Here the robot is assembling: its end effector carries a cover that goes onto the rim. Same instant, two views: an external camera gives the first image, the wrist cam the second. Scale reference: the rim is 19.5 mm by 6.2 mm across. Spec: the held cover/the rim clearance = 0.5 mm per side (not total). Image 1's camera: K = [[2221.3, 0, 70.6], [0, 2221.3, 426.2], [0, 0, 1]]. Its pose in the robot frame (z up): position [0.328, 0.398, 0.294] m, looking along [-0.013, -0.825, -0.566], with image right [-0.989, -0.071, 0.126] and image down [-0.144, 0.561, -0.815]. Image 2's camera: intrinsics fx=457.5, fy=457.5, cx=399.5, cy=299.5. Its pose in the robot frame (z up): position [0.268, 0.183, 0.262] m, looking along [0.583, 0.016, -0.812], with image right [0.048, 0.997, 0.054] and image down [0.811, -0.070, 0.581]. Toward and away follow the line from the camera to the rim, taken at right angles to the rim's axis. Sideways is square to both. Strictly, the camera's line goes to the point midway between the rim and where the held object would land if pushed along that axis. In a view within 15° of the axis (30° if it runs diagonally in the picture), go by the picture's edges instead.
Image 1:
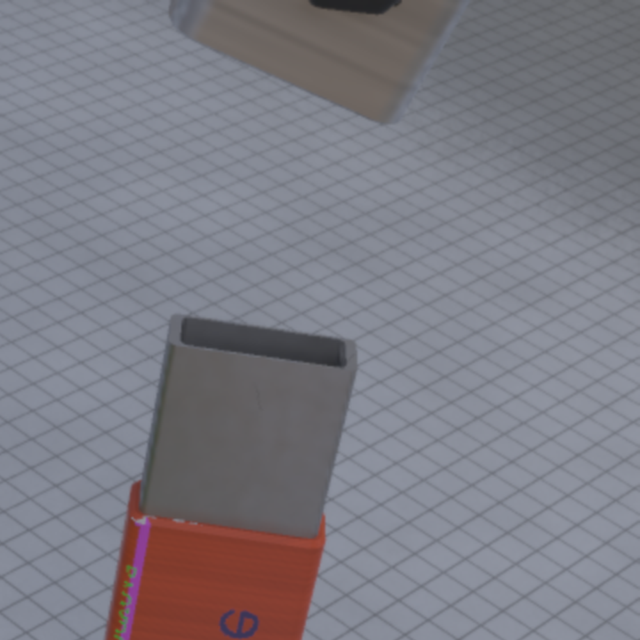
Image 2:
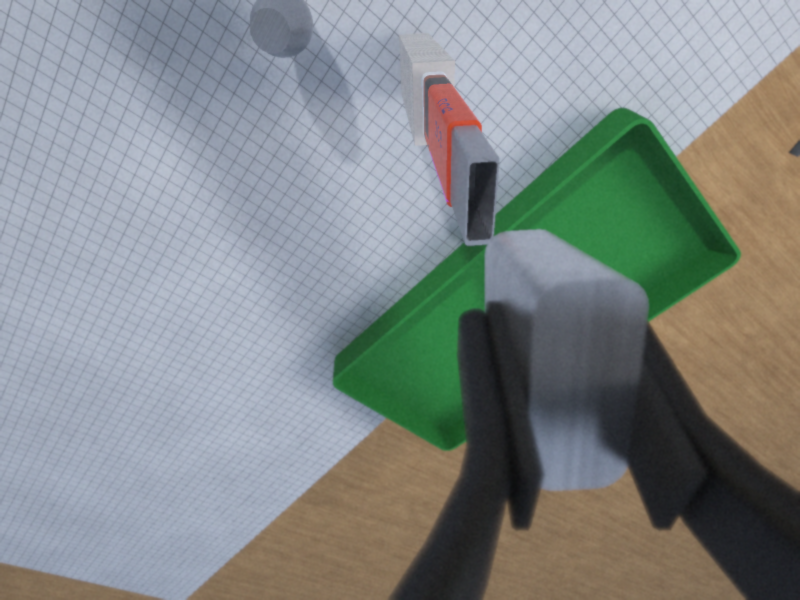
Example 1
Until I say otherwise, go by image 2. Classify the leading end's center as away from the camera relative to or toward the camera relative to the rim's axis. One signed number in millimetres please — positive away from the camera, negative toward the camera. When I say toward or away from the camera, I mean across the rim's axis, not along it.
3.3

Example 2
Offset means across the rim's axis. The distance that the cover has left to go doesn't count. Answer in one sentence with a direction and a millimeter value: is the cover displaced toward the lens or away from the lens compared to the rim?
It is displaced 3.3 mm away from the lens.

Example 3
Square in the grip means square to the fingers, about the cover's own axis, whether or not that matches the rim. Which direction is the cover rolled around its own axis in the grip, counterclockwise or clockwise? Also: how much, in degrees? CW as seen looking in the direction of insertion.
counterclockwise, 1.1°

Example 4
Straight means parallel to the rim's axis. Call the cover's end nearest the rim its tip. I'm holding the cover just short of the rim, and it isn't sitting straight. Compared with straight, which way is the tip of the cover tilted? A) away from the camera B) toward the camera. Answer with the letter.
A

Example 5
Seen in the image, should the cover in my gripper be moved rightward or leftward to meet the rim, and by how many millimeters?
Rightward, 1.6 mm

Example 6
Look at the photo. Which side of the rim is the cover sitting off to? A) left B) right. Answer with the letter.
A
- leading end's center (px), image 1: (283, 59)
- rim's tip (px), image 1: (263, 342)
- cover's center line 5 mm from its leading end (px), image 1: (307, 15)
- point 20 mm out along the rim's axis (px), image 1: (299, 171)
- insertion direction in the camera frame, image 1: [-0.13, 0.81, 0.57]
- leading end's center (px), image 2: (520, 308)
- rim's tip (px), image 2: (481, 203)
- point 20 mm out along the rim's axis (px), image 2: (504, 251)
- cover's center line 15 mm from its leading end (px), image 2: (551, 349)
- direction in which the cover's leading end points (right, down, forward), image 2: [-0.01, -0.33, 0.94]
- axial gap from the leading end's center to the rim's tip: 31.4 mm
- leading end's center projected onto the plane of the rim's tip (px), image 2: (480, 219)
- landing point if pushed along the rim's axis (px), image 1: (228, 337)

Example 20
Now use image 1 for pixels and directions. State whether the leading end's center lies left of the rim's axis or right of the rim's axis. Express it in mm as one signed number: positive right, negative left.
-3.6

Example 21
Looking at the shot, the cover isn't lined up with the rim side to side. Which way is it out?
Left
